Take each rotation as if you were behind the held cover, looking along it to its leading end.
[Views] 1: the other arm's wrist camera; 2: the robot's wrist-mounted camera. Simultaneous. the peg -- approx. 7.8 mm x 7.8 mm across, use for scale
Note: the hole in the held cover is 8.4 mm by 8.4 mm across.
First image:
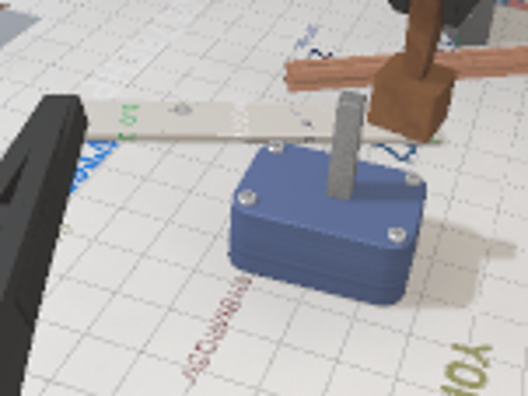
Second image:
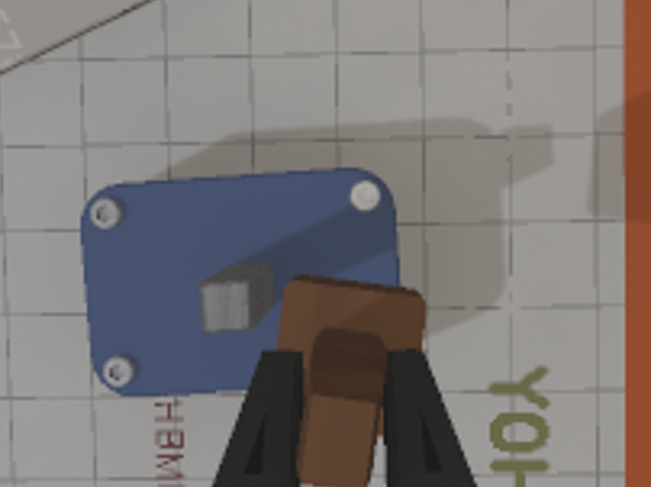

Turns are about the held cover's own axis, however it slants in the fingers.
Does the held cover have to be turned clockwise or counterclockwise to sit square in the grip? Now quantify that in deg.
counterclockwise, 8 deg
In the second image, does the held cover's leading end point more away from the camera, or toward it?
away
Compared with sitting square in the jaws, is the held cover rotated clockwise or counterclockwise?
clockwise
